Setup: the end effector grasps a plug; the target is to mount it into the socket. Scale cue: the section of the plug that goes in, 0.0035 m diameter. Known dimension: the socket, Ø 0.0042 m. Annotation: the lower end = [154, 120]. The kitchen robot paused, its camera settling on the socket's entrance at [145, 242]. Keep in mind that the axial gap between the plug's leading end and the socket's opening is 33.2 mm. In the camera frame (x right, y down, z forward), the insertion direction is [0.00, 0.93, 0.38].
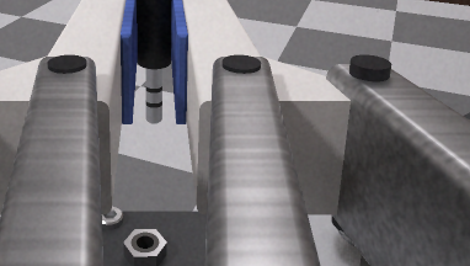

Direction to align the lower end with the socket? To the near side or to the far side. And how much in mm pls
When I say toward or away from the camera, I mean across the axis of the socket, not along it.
Far side, 0.1 mm

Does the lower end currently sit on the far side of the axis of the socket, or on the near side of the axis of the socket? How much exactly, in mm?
Near side, 0.1 mm

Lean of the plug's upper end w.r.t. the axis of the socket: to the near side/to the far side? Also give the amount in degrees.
0 deg

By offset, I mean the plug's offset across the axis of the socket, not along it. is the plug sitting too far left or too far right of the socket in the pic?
too far right

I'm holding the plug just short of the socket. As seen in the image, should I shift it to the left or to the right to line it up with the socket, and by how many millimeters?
To the left, 2.1 mm

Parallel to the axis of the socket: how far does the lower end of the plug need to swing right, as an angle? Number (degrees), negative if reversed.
0
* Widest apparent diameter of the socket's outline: 18 px
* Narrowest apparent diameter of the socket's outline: 13 px
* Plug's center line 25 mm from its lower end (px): [154, 11]
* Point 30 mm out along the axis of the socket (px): [144, 133]
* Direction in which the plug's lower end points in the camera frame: [0.00, 0.93, 0.38]
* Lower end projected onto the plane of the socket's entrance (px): [153, 242]
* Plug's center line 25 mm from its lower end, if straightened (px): [154, 11]
